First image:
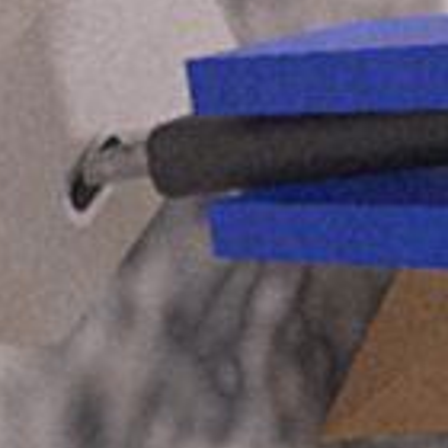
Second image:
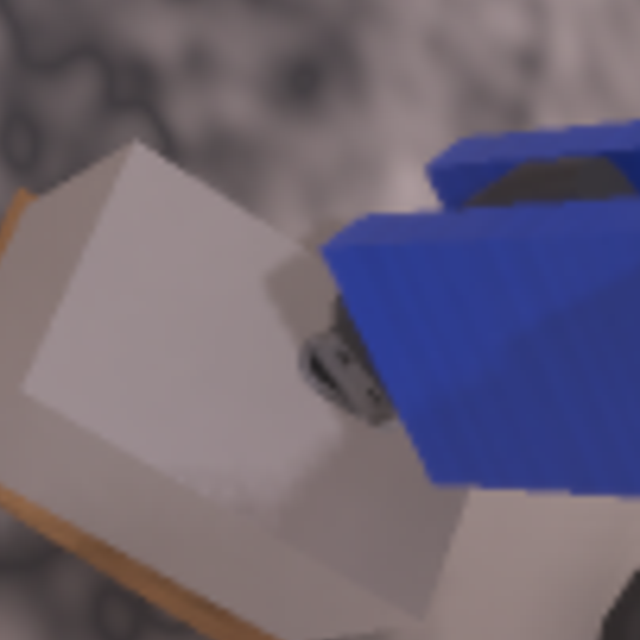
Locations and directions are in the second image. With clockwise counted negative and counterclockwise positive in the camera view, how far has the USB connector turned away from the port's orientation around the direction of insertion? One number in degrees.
-27°
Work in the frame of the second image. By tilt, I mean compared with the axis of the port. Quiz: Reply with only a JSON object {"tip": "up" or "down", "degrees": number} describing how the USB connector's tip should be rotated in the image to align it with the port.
{"tip": "up", "degrees": 6}
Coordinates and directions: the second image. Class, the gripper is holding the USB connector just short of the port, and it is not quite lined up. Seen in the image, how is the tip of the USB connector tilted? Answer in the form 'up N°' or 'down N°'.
down 6°
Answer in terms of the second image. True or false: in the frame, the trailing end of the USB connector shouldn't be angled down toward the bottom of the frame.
False
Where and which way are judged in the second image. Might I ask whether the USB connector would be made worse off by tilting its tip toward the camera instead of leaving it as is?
No
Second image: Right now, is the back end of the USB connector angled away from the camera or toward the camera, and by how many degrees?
Toward the camera, 5 degrees
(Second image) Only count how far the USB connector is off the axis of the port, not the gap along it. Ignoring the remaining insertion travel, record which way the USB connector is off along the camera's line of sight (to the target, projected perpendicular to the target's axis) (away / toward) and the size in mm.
Toward, 0.7 mm
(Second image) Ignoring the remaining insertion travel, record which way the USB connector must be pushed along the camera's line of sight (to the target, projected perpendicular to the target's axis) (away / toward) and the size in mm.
Away, 0.7 mm
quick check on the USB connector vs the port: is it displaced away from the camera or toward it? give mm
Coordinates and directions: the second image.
toward the camera, 0.7 mm
